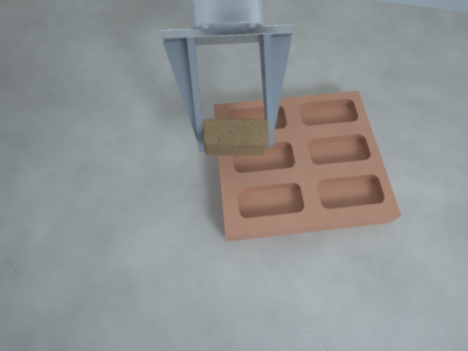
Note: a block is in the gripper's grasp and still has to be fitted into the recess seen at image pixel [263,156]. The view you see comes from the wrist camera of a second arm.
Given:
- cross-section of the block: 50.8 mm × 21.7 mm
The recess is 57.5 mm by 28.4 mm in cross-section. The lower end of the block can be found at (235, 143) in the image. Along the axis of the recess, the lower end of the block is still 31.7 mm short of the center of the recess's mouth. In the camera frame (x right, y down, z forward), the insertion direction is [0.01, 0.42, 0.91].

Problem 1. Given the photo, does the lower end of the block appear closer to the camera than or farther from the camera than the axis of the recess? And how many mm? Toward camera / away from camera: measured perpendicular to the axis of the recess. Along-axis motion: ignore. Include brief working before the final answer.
Bottom at (235, 143), recess at (263, 156)
Gap along the axis ≈ 31.7 mm
Pushed straight in, it lands at (236, 161)
Its miss has a component of 5.0 px closer to the camera
Scale that way ≈ 0.94 px/mm
Offset = 5.0 / 0.94 = 5.3 mm
Answer: closer, 5.3 mm
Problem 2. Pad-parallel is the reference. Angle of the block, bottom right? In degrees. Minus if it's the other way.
0
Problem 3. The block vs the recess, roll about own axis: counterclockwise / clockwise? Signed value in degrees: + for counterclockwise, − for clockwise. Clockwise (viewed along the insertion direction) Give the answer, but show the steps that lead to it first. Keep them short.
Across its bottom, its midline runs from (206, 143) to (263, 144)
Matched to the recess, that would run from (206, 146) to (263, 141)
So it's rolled about 5° clockwise
Answer: -5
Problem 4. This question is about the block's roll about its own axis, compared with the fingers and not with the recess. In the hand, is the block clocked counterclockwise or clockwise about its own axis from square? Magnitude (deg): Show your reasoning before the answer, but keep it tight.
Across its bottom, its midline runs from (206, 143) to (263, 144)
Square in the fingers, that would run from (206, 146) to (263, 141)
So it's rolled about 5° clockwise
Answer: clockwise, 5°
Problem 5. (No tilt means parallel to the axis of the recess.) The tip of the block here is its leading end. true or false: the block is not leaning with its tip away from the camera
false
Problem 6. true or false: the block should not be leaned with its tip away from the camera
true
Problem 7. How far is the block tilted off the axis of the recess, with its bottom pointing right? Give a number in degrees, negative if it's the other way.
-4
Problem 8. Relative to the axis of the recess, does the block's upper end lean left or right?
right
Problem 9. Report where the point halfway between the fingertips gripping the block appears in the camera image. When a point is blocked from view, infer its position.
(236, 149)
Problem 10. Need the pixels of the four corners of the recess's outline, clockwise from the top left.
(231, 147), (290, 140), (296, 167), (234, 173)
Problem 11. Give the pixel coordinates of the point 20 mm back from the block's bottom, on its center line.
(236, 133)
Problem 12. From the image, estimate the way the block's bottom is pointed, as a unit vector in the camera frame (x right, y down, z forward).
[-0.06, 0.31, 0.95]
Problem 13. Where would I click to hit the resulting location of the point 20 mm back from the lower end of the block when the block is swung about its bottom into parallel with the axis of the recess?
(234, 131)
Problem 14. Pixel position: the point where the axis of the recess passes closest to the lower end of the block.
(265, 139)
